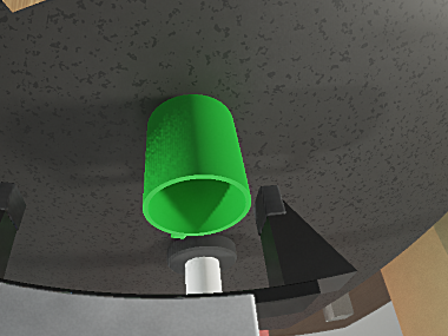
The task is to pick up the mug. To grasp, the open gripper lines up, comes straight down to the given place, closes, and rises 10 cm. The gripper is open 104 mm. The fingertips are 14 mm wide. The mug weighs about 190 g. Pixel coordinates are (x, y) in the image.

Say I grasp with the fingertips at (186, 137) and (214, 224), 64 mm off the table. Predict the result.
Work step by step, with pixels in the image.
Way in: clear.
The fingers overlap it by 18 mm from their tips.
Width at the pads: 72 mm
Once gripped, the pads press on it head-on.
Weight: about 190 g
Center of mass: (191, 164), 10 mm horizontally from the middle of where it's gripped
The pads can hold that.
Answer: It's held firmly, and lifts cleanly.
